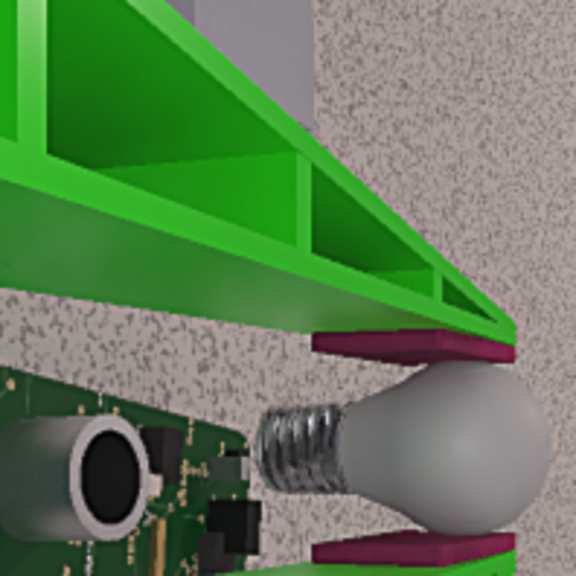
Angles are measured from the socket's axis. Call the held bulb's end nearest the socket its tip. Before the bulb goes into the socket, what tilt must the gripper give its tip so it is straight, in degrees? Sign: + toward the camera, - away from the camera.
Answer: +2°
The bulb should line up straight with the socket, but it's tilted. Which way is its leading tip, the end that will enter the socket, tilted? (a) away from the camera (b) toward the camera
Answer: a
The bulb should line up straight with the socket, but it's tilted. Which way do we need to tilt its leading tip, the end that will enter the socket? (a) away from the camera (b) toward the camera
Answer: b
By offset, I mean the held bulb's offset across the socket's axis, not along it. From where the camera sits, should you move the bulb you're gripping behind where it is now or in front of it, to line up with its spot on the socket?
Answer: Behind
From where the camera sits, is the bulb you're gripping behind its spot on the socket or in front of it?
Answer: In front
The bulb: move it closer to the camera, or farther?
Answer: Farther
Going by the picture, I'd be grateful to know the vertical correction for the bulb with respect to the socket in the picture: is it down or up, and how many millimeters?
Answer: Down, 3.1 mm
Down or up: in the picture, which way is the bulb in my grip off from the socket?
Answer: up
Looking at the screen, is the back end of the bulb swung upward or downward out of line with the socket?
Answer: downward
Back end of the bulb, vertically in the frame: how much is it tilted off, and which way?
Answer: 2°, down
